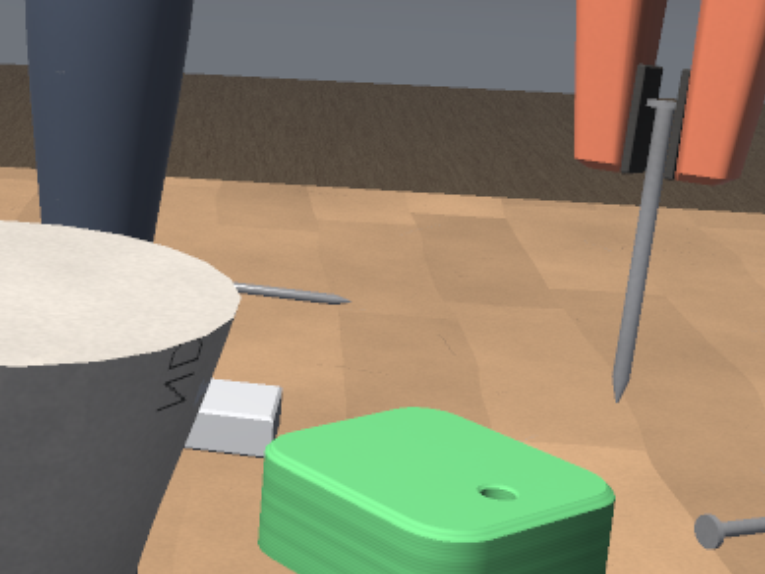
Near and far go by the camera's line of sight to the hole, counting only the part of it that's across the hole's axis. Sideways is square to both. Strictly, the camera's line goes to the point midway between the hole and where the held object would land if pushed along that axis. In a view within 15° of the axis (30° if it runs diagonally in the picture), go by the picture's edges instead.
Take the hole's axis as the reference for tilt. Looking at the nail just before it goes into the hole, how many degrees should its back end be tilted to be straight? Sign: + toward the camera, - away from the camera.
+7°

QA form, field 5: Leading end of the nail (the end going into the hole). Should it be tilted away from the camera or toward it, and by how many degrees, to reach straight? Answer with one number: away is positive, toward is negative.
7°

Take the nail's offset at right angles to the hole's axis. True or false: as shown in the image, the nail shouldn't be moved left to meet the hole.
False

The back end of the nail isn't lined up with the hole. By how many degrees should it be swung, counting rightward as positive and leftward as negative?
-2°

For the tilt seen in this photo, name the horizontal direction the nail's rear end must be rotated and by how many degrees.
Left, 2°

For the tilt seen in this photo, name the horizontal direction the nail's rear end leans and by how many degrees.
Right, 2°

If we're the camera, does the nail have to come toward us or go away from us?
toward us

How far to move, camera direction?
17.1 mm toward the camera.
